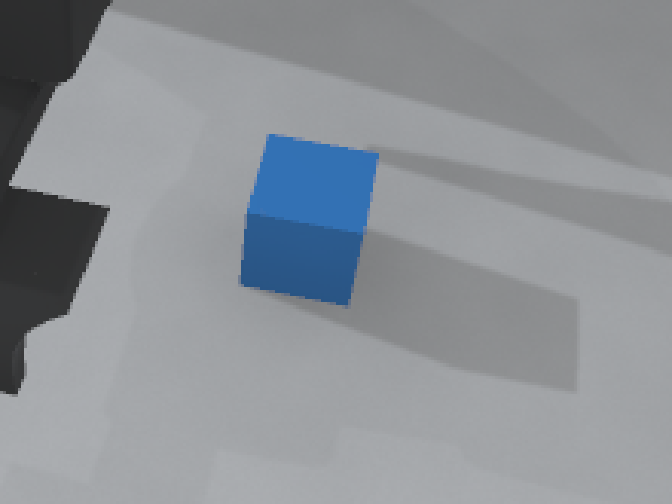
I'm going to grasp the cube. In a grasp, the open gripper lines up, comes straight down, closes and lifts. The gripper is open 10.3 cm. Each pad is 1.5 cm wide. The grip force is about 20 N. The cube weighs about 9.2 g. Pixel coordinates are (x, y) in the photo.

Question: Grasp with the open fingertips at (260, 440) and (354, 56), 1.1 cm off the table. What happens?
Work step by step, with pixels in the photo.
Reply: Way in: clear.
The fingers overlap it by 1.1 cm from their tips.
Width at the pads: 2.1 cm
Once gripped, the pads press on it head-on.
Weight: about 9.2 g
Center of mass: (308, 220), 0.1 cm horizontally from the middle of where it's gripped
The pads can hold that.
Answer: It's held firmly, and lifts cleanly.
